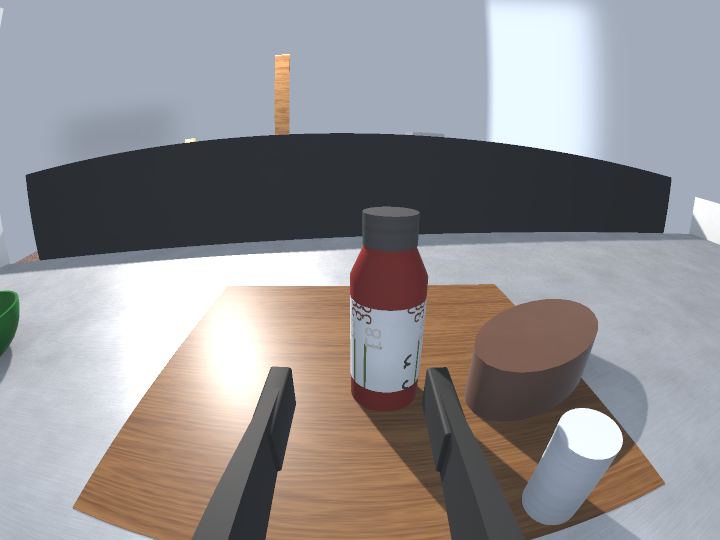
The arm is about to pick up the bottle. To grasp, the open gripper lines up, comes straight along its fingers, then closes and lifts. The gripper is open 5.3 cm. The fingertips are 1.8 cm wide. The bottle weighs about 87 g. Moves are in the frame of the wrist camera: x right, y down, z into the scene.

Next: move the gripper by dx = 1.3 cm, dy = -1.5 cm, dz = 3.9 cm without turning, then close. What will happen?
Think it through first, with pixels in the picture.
Open fingertips: (331, 334) and (435, 333)
Their height above the table: 5.0 cm
Way in: clear.
The fingers overlap it by 0.5 cm from their tips.
They only catch its edge, so the first finger pushes it aside.
Answer: A finger catches its edge, and pushes it aside.

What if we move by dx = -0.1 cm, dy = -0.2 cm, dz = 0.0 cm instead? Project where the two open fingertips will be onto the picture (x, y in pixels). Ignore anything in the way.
(291, 382) and (421, 383)

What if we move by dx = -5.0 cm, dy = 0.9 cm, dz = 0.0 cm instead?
(187, 395) and (301, 406)

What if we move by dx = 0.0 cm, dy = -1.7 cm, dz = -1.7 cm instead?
(283, 356) and (434, 357)
